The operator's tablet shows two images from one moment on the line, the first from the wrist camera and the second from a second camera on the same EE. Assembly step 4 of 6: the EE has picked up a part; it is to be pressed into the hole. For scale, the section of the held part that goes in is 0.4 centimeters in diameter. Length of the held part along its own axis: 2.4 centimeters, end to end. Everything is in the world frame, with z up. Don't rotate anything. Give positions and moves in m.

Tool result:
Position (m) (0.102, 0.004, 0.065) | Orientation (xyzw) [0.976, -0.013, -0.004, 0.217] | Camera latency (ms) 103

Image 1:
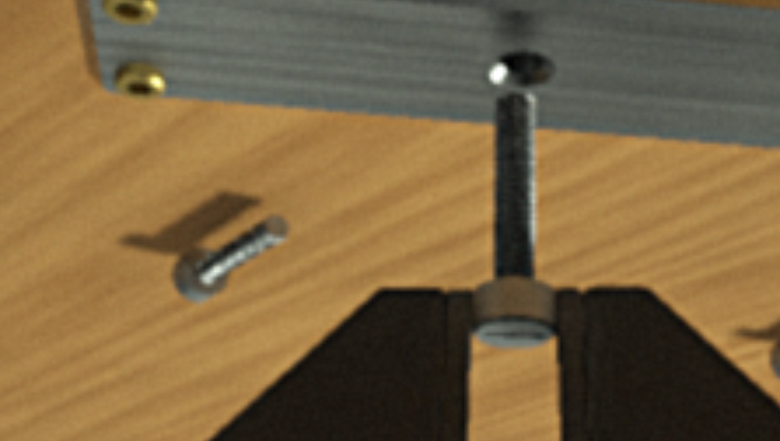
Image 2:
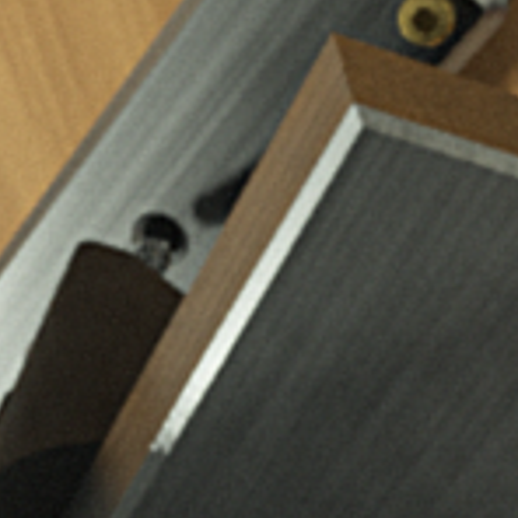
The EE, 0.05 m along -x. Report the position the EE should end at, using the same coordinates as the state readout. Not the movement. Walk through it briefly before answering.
Now at (0.102, 0.004, 0.065)
Move by (-0.050, 0.000, 0.000)
x: 0.102 - 0.050 = 0.052
y: 0.004 + 0.000 = 0.004
z: 0.065 + 0.000 = 0.065
Answer: (0.052, 0.004, 0.065)
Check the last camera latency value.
103 ms
